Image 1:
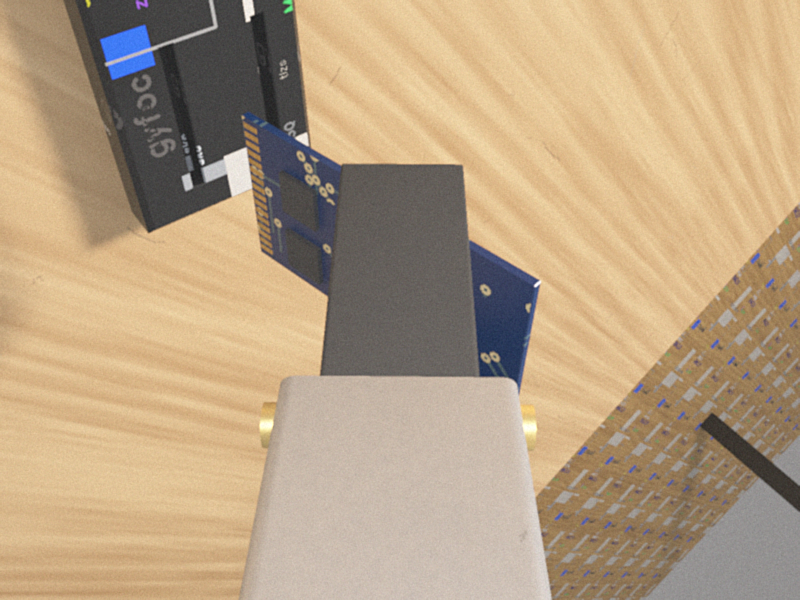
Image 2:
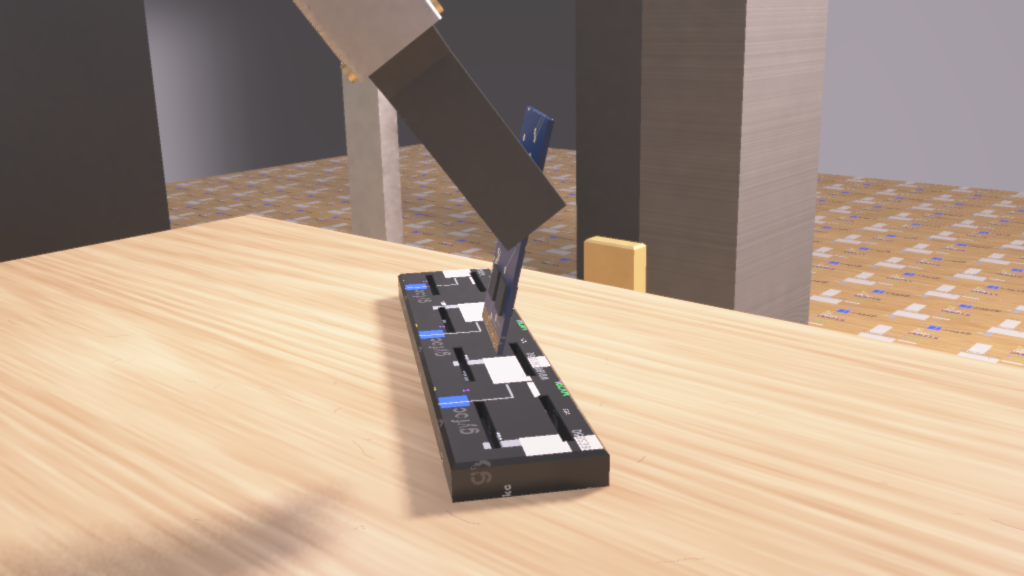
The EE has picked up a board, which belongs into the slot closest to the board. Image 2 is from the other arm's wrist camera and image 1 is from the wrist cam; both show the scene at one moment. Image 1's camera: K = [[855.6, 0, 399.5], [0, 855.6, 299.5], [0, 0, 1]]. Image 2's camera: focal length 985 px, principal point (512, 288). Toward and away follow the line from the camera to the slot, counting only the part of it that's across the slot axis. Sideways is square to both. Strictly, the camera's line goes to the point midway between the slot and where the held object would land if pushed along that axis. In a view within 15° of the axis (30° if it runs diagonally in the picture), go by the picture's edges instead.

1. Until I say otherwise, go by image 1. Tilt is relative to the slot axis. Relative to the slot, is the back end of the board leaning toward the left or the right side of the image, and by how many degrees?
Toward the right side, 11 degrees

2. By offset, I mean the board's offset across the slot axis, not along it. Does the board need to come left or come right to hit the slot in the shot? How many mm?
Left, 1.5 mm

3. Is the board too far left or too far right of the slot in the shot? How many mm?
Right, 1.5 mm

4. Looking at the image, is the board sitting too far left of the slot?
No

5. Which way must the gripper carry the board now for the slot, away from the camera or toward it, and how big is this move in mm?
Toward the camera, 1.4 mm.

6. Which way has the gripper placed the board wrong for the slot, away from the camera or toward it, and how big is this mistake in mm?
Away from the camera, 1.4 mm.

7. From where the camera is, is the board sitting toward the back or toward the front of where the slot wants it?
back

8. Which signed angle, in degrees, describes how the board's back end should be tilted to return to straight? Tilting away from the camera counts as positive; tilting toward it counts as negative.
-7°

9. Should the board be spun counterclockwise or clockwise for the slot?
Counterclockwise

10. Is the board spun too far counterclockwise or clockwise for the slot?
Clockwise
